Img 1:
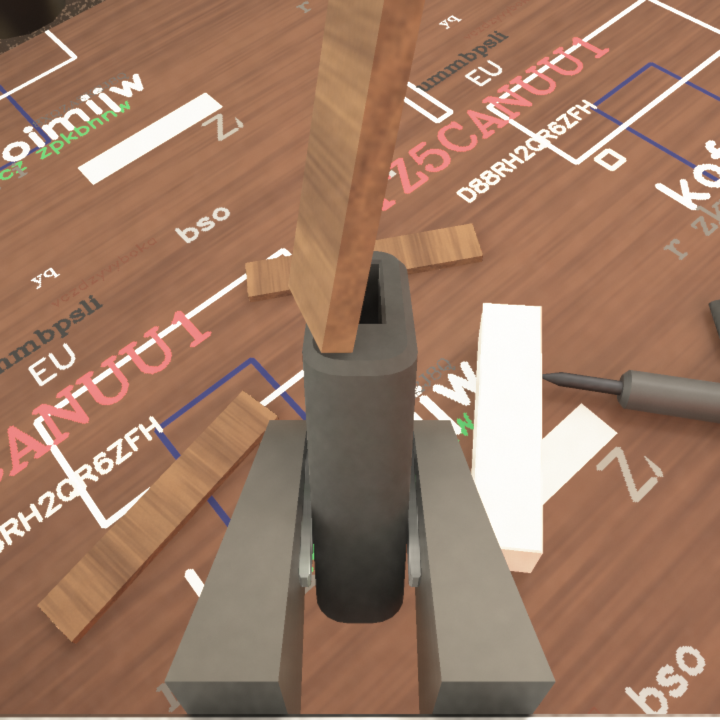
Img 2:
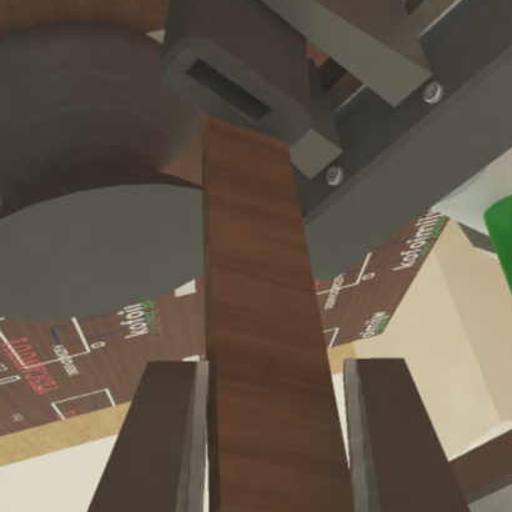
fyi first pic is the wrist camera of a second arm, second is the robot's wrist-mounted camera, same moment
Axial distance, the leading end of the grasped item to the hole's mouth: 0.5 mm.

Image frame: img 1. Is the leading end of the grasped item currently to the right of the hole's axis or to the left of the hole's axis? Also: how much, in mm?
left, 6.4 mm
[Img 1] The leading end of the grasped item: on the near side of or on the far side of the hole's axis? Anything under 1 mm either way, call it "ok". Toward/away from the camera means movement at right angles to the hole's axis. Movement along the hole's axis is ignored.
near side
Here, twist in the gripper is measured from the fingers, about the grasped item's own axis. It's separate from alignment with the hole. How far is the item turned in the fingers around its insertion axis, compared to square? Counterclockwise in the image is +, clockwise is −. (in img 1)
-23°
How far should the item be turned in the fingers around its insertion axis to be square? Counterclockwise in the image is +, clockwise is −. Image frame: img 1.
23°
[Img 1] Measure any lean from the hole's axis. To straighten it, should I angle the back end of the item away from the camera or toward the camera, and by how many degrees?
Toward the camera, 3 degrees
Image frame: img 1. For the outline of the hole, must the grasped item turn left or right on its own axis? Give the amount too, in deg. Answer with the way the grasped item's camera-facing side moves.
left, 18°
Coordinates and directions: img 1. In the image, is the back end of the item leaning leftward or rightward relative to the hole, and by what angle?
Rightward, 11°
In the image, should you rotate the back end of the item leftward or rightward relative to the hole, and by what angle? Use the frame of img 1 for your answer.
Leftward, 11°
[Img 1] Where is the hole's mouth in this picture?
x=365, y=288
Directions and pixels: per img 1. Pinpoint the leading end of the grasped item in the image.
x=317, y=318
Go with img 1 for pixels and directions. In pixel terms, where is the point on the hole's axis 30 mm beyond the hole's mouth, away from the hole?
x=366, y=56
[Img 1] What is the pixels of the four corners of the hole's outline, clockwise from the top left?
x=350, y=260, x=379, y=260, x=382, y=322, x=348, y=322
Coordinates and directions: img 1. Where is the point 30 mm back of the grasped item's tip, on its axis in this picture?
x=360, y=69
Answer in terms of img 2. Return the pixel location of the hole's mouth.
x=229, y=92
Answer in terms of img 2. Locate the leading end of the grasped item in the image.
x=244, y=136
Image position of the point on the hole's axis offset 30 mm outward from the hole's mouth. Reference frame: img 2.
x=224, y=195
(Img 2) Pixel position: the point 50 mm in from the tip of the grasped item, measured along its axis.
x=260, y=284
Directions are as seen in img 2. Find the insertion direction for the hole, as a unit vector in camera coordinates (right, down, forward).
[-0.03, -0.75, 0.66]
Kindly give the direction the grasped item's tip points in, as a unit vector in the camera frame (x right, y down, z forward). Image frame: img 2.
[-0.10, -0.61, 0.78]
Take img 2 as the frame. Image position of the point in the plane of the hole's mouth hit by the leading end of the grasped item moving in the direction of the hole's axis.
x=244, y=135
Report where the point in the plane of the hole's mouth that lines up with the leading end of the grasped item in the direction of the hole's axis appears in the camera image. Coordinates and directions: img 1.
x=317, y=321
